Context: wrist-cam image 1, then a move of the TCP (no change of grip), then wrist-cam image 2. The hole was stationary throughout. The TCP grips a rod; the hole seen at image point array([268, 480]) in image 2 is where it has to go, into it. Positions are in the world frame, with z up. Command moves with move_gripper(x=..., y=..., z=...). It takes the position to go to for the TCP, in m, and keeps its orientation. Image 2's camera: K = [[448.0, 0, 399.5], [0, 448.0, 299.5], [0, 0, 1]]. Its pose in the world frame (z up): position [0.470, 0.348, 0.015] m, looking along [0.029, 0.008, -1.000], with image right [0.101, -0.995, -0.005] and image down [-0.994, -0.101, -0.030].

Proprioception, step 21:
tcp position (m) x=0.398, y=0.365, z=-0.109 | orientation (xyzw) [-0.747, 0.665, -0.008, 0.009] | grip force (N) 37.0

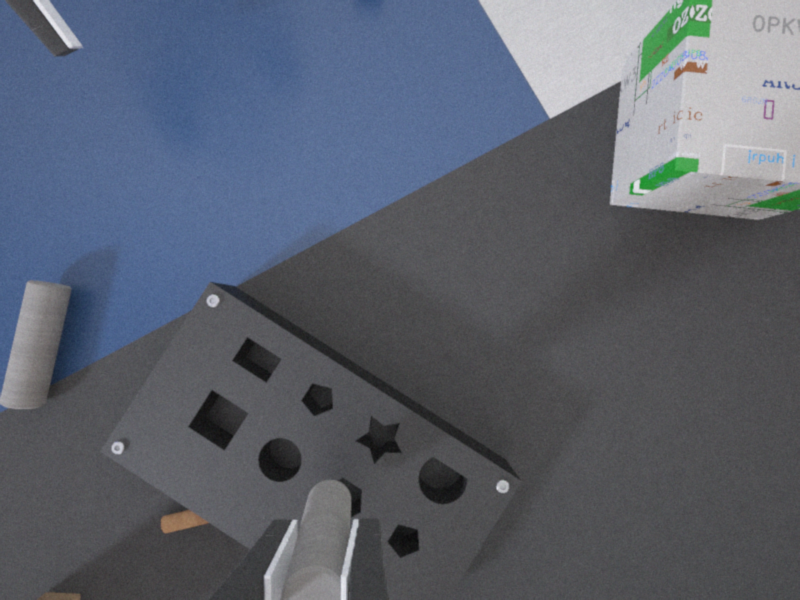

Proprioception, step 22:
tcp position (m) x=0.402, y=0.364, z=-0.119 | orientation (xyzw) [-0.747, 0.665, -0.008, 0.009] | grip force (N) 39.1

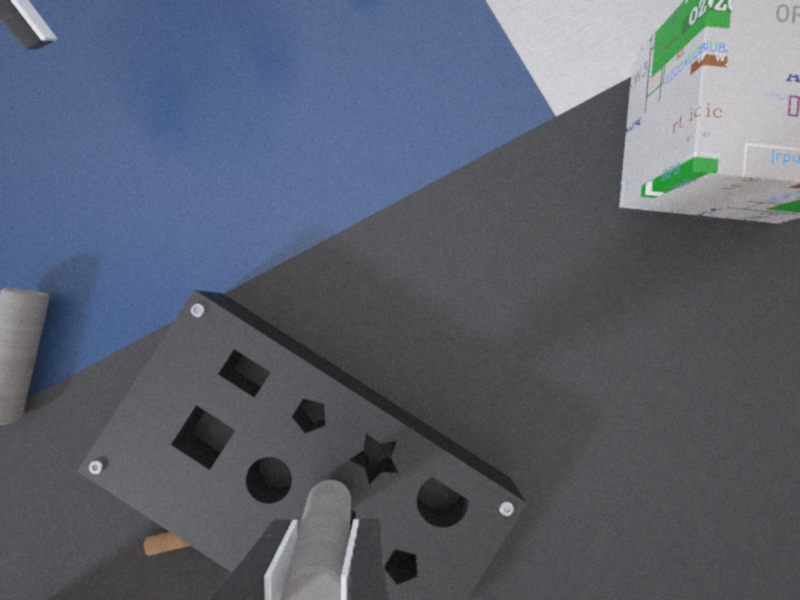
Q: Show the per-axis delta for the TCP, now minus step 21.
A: x=0.004, y=-0.001, z=-0.010
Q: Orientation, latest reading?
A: [-0.747, 0.665, -0.008, 0.009]
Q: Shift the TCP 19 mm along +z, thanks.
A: move_gripper(x=0.402, y=0.364, z=-0.100)
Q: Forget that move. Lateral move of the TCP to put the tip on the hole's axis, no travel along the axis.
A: move_gripper(x=0.406, y=0.387, z=-0.119)
